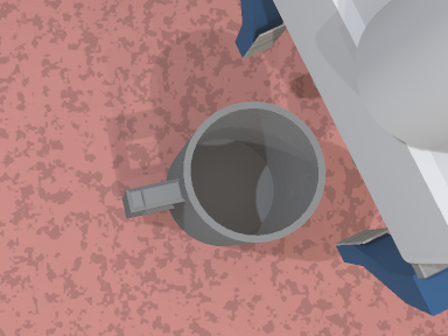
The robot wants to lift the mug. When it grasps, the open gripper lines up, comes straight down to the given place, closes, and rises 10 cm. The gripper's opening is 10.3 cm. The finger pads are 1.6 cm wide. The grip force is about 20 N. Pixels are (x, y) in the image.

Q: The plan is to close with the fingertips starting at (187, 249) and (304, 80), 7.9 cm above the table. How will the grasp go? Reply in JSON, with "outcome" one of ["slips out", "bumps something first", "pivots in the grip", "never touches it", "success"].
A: {"outcome": "success"}
